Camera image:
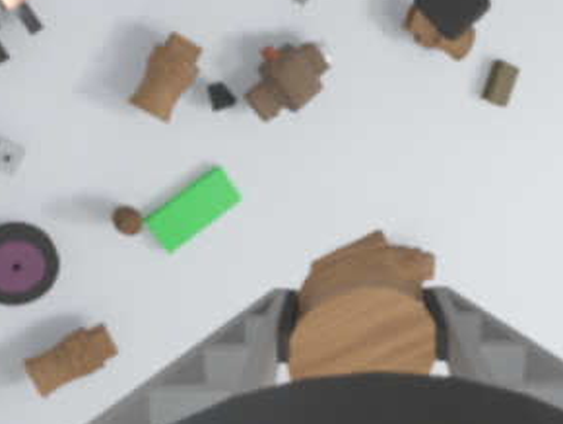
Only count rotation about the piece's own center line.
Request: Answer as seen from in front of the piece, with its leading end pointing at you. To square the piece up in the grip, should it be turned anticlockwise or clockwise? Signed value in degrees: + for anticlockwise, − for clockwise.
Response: +26
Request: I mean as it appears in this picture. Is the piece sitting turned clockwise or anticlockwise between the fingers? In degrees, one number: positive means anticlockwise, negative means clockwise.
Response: +26
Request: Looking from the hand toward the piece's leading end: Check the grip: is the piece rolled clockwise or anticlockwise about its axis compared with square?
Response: anticlockwise
